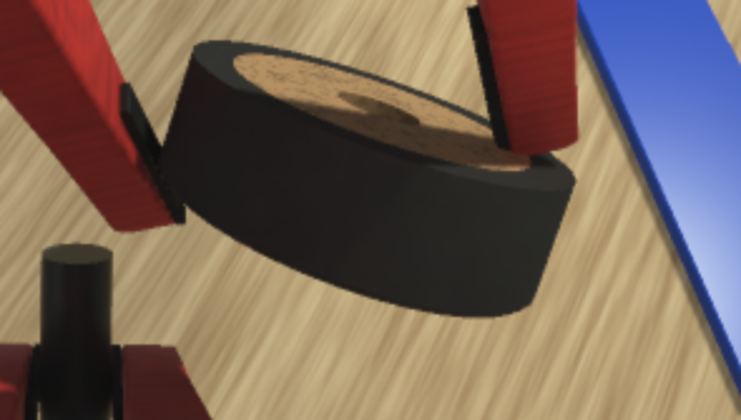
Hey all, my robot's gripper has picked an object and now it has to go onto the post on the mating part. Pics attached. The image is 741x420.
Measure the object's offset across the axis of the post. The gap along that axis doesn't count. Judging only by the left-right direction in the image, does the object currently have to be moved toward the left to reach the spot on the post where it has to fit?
Yes
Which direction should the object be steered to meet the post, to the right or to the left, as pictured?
It should be steered to the left.
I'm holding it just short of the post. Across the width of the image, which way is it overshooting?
To the right.
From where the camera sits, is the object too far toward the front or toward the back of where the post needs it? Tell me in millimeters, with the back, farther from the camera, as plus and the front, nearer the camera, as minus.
-9.6 mm
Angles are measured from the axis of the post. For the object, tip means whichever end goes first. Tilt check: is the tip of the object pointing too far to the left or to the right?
left
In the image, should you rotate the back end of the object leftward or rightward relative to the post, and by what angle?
Leftward, 16°
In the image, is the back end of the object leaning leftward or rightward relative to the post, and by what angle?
Rightward, 16°
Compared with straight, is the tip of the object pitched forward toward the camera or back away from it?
The tip is pitched back away from the camera.
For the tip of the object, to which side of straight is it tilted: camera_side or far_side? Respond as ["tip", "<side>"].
["tip", "far_side"]
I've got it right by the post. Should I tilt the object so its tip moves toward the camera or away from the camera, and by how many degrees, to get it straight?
Tip toward the camera, 4°
